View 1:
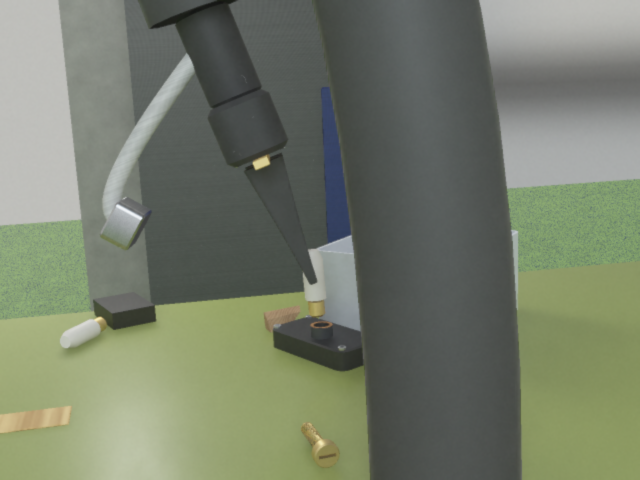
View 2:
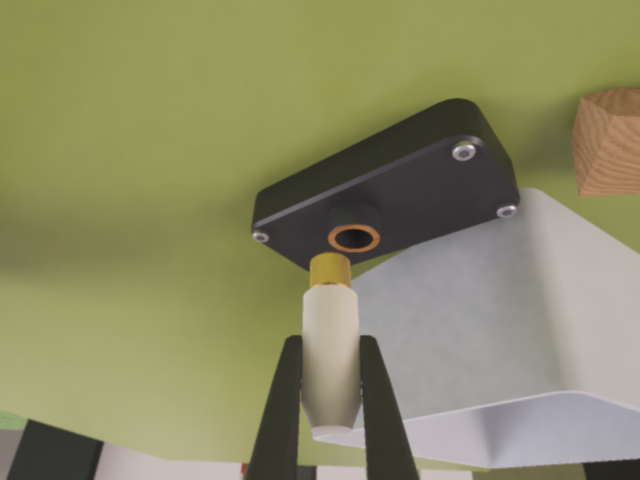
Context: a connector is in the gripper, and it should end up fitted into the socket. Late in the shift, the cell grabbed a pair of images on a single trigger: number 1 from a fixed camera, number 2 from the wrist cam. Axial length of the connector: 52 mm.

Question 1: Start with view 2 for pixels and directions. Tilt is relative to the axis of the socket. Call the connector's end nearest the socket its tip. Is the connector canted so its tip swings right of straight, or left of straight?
Left

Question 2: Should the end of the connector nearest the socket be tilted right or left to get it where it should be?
right

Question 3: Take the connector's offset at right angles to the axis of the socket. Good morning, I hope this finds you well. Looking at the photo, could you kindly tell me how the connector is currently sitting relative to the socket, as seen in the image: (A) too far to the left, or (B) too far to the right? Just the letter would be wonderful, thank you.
A

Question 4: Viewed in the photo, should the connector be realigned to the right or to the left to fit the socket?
Right

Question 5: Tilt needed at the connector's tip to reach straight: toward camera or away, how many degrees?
Toward, 2.5°

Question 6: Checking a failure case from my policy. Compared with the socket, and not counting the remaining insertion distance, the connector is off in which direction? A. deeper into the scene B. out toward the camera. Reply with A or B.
B

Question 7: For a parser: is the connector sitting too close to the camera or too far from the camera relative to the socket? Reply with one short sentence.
It is too close to the camera.

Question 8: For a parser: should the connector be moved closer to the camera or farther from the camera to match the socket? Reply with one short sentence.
It should be moved farther from the camera.
